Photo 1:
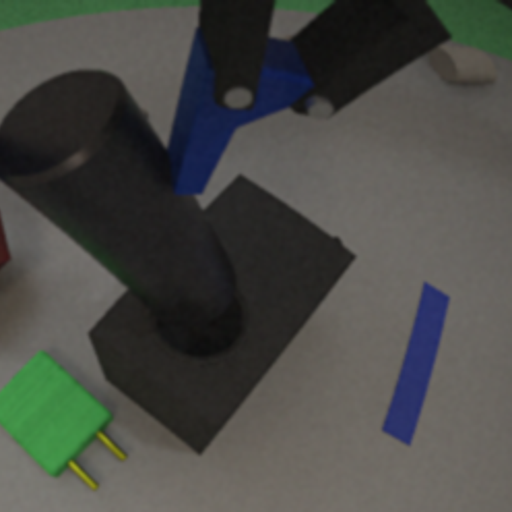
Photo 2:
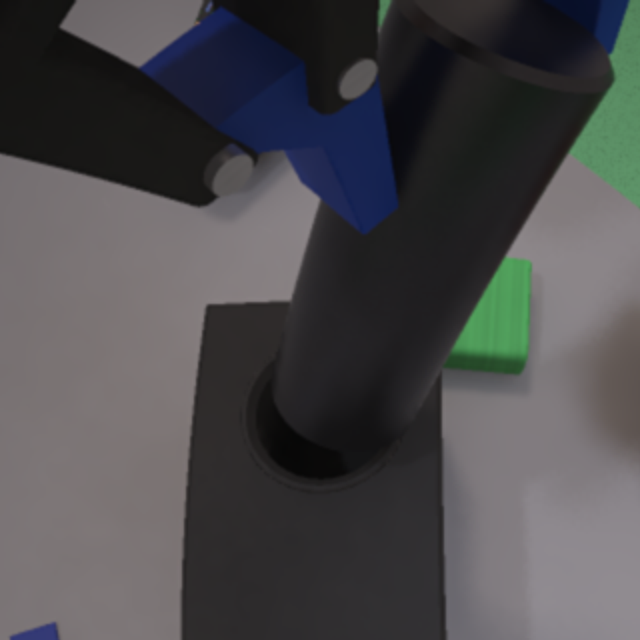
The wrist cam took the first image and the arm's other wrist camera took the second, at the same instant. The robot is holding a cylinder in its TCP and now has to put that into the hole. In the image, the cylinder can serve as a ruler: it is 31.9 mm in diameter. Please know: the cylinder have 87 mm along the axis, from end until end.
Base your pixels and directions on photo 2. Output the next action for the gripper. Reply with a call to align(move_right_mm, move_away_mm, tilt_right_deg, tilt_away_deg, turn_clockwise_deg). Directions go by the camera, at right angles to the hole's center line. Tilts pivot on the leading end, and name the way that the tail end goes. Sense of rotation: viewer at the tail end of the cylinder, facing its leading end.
align(-5.3, 2.7, -19, -10, 0)
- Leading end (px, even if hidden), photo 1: (191,286)
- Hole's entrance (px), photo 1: (199,313)
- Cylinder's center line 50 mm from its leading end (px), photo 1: (130,209)
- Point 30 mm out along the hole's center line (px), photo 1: (207,275)
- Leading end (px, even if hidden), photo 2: (344,392)
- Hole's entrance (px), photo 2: (323,409)
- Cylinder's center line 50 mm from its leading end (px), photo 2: (418,214)
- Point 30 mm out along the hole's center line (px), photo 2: (308,350)
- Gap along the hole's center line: 13 mm
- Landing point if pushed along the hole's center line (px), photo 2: (347,414)
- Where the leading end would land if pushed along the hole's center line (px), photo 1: (189,301)
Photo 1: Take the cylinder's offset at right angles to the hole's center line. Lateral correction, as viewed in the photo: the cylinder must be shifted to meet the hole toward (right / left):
Right
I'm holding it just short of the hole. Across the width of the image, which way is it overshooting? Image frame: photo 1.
To the left.
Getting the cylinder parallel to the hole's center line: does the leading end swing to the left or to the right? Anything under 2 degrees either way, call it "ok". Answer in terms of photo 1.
Left
